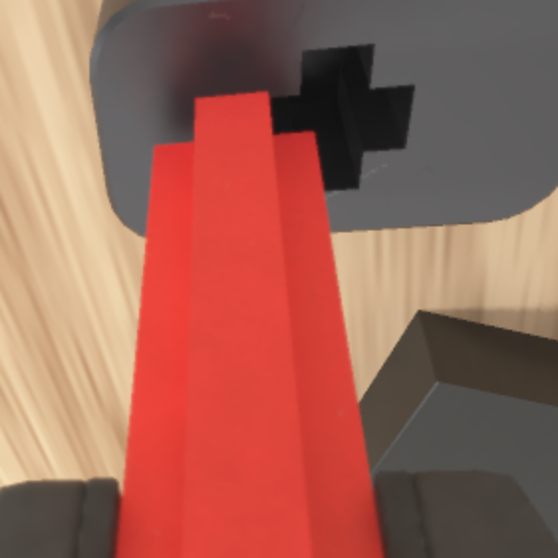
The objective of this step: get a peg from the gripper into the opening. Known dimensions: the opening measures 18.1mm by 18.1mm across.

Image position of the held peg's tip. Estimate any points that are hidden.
(234, 169)
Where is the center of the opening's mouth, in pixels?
(332, 124)
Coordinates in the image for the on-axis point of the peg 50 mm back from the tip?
(245, 524)
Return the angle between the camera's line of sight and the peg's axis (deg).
31 deg
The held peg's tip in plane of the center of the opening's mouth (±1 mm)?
no
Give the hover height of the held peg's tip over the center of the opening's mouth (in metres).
0.008 m
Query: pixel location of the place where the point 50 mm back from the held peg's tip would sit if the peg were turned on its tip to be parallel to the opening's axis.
(252, 515)
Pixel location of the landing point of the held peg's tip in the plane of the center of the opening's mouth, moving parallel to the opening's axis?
(232, 137)
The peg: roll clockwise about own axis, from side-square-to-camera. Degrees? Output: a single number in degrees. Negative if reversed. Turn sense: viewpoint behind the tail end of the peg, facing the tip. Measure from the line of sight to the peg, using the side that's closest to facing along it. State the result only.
0
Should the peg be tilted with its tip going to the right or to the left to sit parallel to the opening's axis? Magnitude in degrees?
left, 1 deg
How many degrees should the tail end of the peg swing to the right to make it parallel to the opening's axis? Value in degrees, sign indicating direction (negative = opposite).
1
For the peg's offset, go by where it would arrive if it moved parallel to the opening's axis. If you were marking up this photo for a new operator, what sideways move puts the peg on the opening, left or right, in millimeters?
Right, 12 mm
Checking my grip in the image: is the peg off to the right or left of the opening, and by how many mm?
Left, 12 mm
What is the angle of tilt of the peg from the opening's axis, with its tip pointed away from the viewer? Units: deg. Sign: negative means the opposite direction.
-1
